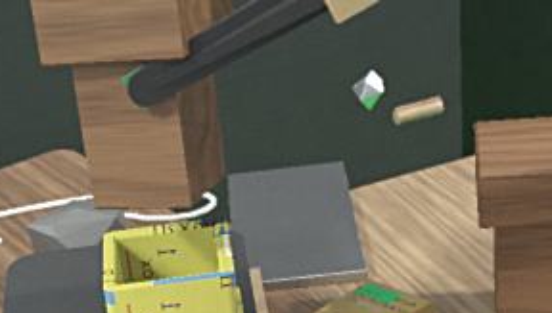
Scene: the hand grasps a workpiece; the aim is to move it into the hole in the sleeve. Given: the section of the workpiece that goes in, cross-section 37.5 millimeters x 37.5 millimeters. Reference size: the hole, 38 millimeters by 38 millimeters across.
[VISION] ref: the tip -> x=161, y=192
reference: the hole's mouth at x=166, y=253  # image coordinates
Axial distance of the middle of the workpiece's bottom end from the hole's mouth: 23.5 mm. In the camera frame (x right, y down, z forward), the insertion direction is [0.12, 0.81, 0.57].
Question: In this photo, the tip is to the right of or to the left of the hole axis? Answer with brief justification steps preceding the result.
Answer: Tip at x=161, y=192, hole at x=166, y=253
Gap along the axis ≈ 23.5 mm
Pushed straight in, it lands at x=169, y=250
Its miss has a component of 3.3 px to the right
Scale that way ≈ 2.67 px/mm
Offset = 3.3 / 2.67 = 1.2 mm
Answer: right

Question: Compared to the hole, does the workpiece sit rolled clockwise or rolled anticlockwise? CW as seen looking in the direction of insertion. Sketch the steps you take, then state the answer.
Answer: Across its tip, its midline runs from x=116, y=193 to x=207, y=192
Matched to the hole, that would run from x=112, y=199 to x=209, y=186
So it's rolled about 22° clockwise
Answer: clockwise

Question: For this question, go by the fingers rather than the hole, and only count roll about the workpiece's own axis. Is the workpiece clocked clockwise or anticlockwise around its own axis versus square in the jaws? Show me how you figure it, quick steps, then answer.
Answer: Across its tip, its midline runs from x=116, y=193 to x=207, y=192
Square in the fingers, that would run from x=112, y=199 to x=209, y=186
So it's rolled about 22° clockwise
Answer: clockwise

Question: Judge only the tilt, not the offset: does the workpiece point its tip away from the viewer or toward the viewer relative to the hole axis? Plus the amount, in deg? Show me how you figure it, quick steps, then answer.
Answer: Tip at x=161, y=192
50 mm back along its center line: x=142, y=54
If it were straight, that would be at x=142, y=60
The difference has a component of 7.3 px away from the viewer
At about 1.01 px/mm, that's 7.3 / 1.01 = 7.2 mm
Its upper end leans asin(7.2 / 50) = 8° that way, so its tip points toward the viewer
Answer: 8° toward

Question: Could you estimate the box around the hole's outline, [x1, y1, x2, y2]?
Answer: [116, 224, 220, 284]

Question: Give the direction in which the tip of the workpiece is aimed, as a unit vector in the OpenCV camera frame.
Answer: [0.13, 0.88, 0.45]

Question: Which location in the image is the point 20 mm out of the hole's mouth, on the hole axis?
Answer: x=159, y=204

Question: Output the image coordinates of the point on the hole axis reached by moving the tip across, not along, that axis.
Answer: x=158, y=195
